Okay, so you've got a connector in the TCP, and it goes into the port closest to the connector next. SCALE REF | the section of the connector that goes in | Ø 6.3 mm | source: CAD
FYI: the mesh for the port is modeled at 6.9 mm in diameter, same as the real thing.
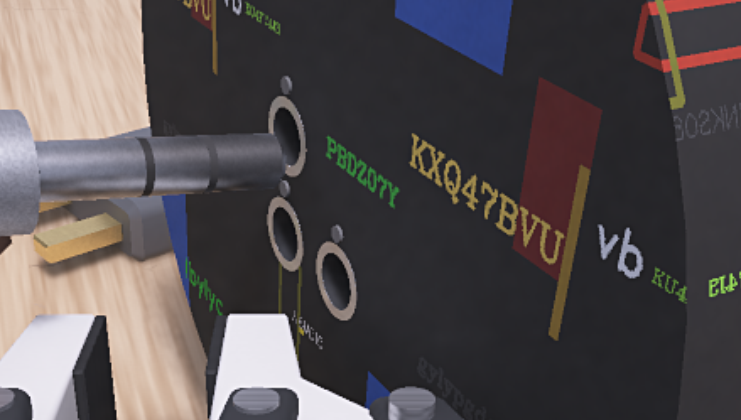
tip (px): (277, 160)
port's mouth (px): (286, 136)
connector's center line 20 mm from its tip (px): (113, 168)
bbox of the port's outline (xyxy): [273, 106, 300, 165]
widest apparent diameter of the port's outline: 60 px
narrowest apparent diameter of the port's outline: 25 px
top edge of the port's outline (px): (281, 107)
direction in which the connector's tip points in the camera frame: [0.86, -0.15, 0.48]
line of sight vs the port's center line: 64°
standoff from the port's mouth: 2.8 mm
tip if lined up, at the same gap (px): (265, 140)
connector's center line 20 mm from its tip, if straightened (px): (114, 192)
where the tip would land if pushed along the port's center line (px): (298, 156)
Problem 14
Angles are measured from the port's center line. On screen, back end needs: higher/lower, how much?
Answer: Lower, 7°
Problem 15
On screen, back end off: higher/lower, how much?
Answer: Higher, 7°
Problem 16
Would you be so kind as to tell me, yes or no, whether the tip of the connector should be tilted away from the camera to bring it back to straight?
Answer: No
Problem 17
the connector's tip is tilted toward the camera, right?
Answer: no
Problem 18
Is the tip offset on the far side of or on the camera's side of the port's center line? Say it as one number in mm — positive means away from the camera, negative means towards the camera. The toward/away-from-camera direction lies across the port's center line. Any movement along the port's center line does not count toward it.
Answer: -2.1
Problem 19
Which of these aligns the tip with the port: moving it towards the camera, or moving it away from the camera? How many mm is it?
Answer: 2.1 mm away
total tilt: 8°
